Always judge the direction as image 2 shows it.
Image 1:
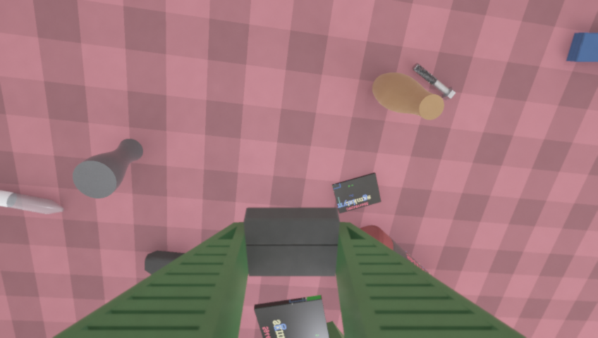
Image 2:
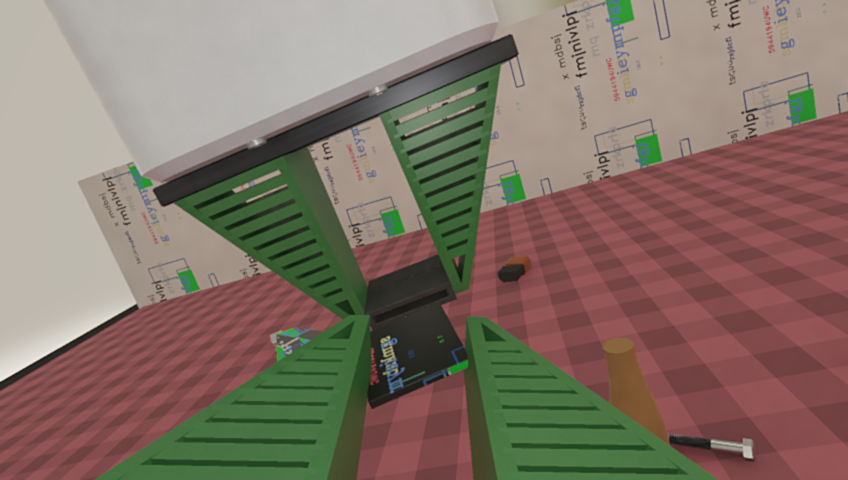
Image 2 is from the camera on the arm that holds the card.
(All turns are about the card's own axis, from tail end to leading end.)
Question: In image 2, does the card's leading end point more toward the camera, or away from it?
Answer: away
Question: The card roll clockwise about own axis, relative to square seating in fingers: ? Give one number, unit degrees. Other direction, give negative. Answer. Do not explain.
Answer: -21.2
